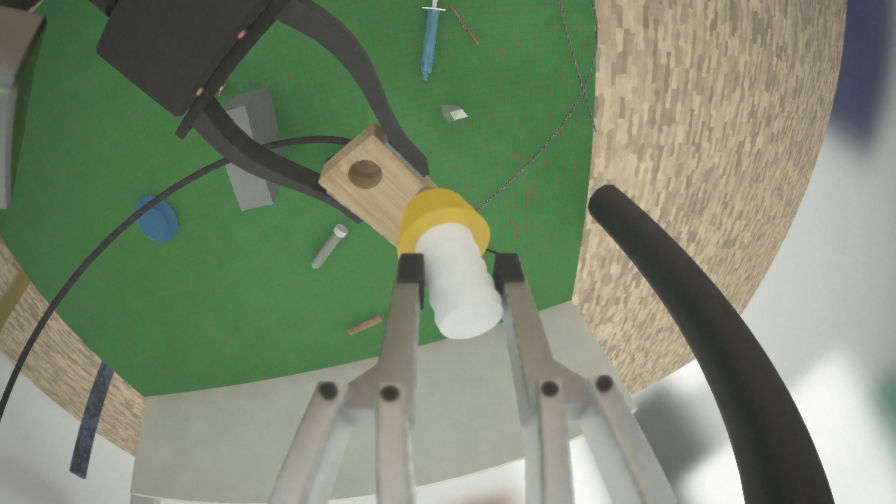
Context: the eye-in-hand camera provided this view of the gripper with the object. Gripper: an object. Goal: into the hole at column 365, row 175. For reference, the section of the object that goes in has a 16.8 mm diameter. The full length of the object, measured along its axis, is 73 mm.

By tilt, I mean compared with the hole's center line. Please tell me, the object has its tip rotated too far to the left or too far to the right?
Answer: Too far to the left.
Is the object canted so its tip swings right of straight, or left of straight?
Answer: Left
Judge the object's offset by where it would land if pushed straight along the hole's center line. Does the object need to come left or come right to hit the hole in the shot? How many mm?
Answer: Left, 30 mm
